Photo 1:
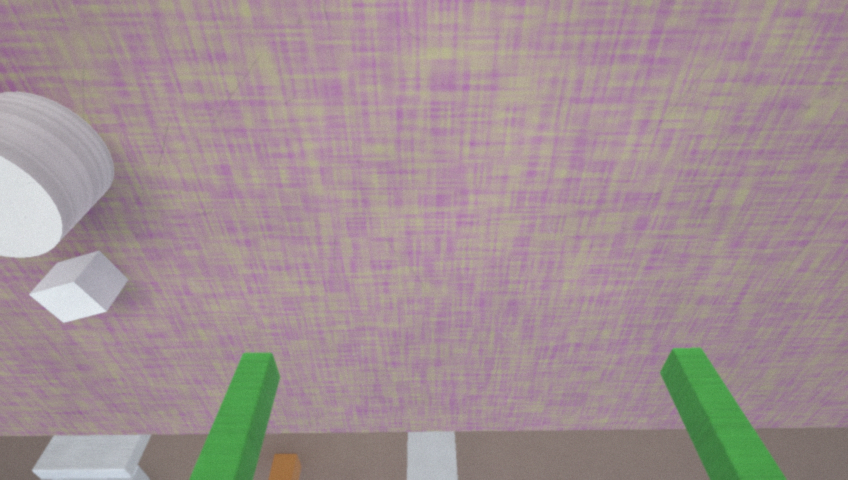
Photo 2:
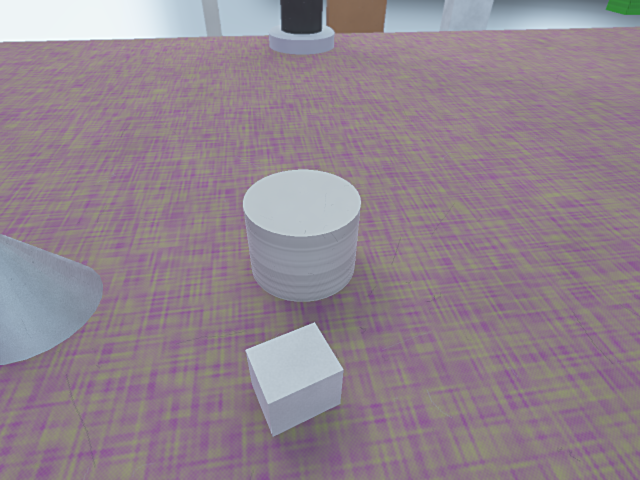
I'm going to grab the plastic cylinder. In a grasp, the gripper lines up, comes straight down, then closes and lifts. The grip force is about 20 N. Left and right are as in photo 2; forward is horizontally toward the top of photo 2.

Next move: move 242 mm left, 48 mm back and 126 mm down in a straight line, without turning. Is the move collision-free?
No.
